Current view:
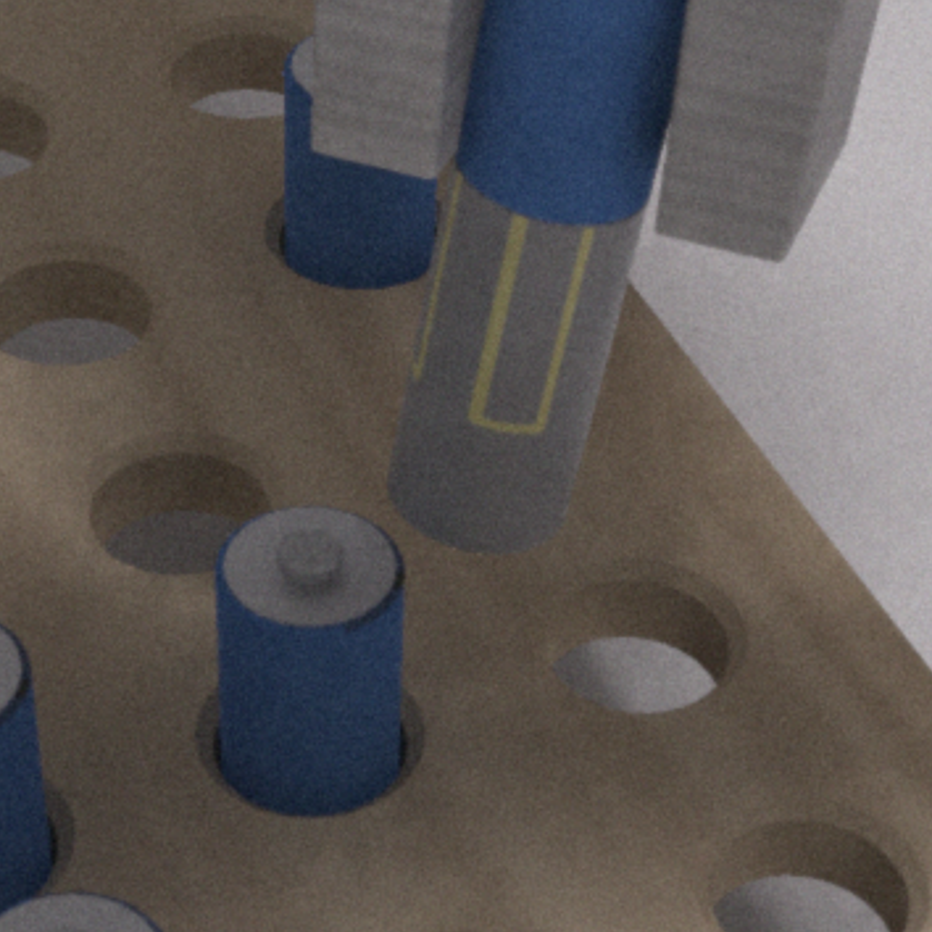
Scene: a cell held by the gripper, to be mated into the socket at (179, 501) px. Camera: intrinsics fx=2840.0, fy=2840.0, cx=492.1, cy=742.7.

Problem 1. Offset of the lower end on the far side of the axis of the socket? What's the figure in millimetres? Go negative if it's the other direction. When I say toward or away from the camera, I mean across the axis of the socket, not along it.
-13
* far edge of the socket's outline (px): [182, 441]
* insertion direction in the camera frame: [-0.05, 0.68, 0.73]
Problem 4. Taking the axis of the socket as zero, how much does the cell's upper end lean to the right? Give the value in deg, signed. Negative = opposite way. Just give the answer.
8.2
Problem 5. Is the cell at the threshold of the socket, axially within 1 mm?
no
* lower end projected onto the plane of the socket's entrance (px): [467, 648]
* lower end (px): [475, 499]
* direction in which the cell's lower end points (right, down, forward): [-0.19, 0.71, 0.67]
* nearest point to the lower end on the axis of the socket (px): [172, 352]
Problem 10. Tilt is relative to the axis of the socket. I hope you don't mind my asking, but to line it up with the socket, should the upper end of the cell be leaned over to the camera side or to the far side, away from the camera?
Camera side
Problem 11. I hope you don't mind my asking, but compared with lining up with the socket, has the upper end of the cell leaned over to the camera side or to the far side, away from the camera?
Far side
